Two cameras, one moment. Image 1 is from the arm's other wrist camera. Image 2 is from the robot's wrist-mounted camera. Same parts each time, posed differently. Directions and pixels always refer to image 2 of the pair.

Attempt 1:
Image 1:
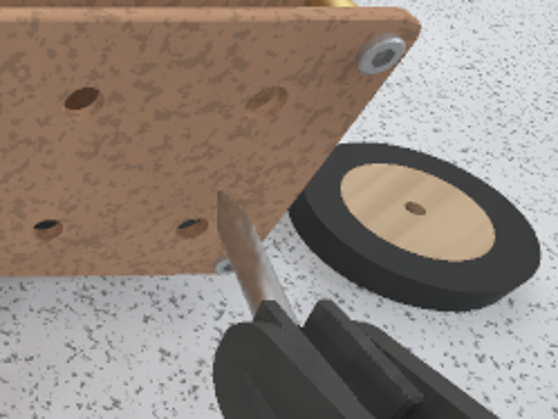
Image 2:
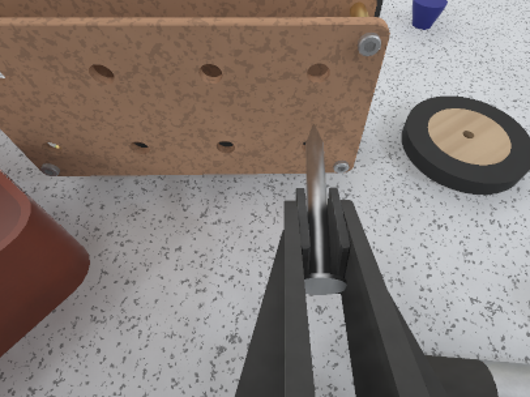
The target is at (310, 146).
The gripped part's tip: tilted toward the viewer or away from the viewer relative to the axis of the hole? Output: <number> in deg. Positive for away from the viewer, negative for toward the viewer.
0
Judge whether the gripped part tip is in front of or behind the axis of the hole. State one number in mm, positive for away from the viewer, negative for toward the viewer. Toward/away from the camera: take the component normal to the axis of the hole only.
-12.2

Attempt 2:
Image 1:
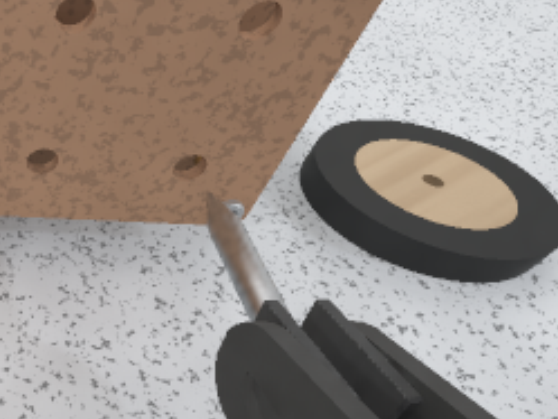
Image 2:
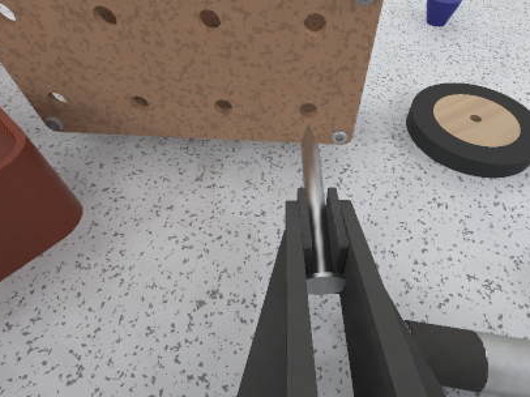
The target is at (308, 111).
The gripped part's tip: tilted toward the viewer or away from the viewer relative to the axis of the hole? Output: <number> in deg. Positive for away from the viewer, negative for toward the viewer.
-3
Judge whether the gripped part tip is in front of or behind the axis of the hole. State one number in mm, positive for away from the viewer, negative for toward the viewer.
-2.5
